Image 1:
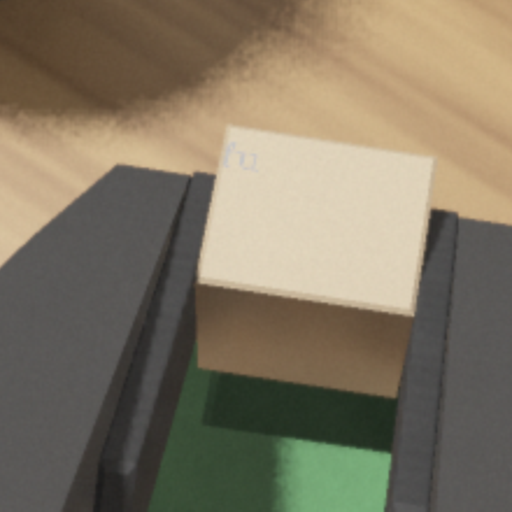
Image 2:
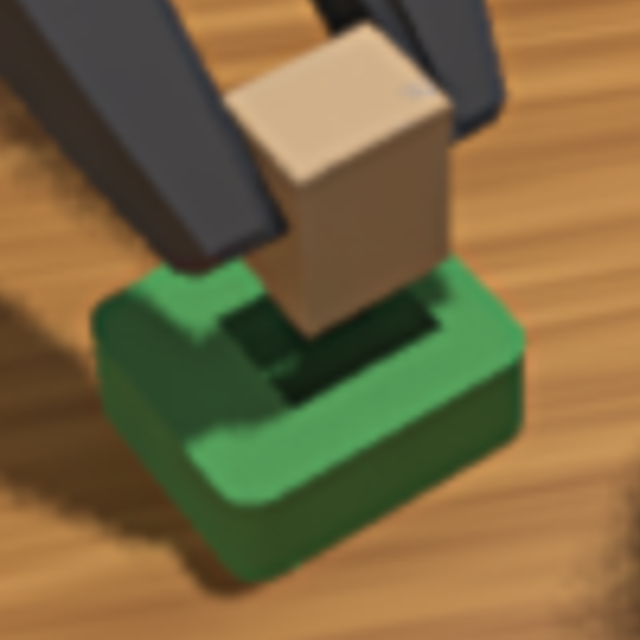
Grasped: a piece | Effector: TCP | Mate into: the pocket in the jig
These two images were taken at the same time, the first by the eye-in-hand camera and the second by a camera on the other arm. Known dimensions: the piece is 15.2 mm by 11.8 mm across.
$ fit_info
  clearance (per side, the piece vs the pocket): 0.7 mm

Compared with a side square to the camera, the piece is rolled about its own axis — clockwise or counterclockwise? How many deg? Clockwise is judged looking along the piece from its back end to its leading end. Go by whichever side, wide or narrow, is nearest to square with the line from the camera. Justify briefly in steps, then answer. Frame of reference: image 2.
Across its leading end, its midline runs from (271, 297) to (412, 221)
Square to the camera, that would run from (257, 263) to (427, 254)
So it's rolled about 32° counterclockwise
Answer: 32 degrees counterclockwise
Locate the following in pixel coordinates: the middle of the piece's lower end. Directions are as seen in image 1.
(310, 309)
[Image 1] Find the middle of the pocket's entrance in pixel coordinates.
(318, 360)
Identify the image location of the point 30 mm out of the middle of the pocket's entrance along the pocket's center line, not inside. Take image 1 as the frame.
(332, 230)
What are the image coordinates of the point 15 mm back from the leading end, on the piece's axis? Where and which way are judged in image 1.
(316, 243)
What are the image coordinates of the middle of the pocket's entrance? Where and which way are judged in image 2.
(329, 323)
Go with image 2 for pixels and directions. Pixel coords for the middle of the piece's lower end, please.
(342, 258)
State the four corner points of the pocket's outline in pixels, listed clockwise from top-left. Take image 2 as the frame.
(214, 318), (363, 239), (445, 327), (294, 411)
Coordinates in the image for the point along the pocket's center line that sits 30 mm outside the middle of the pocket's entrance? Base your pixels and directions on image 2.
(315, 93)
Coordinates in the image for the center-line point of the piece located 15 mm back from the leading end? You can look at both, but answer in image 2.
(336, 142)
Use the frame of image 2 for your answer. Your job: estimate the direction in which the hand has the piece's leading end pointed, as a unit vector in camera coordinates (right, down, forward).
[0.03, 0.62, 0.79]
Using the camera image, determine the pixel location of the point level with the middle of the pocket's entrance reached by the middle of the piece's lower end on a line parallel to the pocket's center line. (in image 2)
(345, 324)
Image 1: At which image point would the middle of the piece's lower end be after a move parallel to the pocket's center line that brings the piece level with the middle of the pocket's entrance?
(306, 346)
